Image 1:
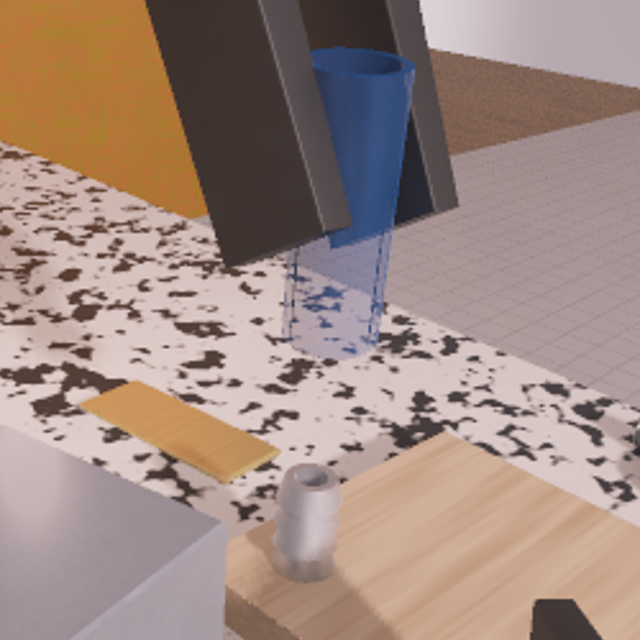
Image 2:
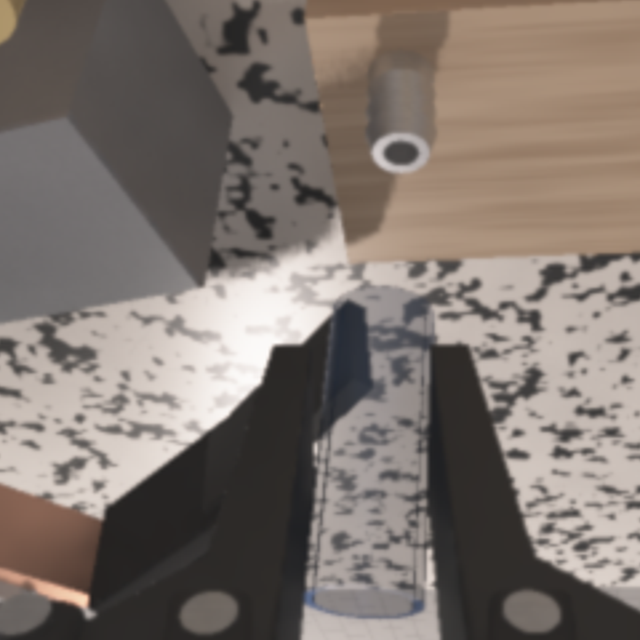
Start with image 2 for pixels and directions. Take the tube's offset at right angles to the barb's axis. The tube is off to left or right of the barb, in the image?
Left

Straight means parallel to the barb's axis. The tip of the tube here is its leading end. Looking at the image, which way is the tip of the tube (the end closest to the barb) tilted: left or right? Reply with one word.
right

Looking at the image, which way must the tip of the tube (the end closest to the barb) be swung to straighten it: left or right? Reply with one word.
left

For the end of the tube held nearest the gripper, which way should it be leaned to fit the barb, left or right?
right

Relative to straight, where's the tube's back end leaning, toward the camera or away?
It's leaning away from the camera.

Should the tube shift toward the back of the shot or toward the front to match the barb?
Toward the front
